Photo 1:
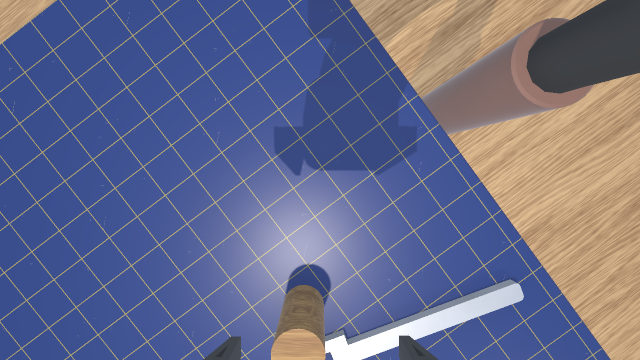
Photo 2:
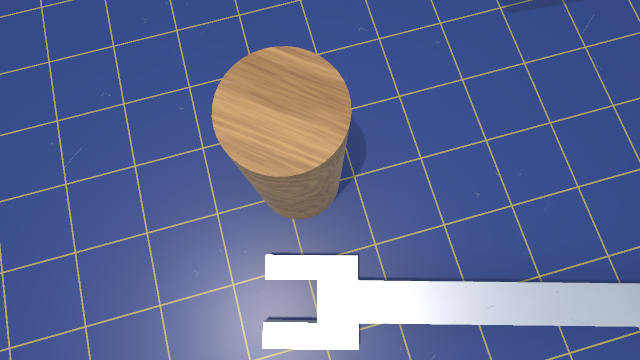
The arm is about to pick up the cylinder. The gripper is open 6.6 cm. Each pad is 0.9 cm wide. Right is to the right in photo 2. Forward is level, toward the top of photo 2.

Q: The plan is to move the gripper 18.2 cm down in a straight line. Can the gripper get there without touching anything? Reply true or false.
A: true
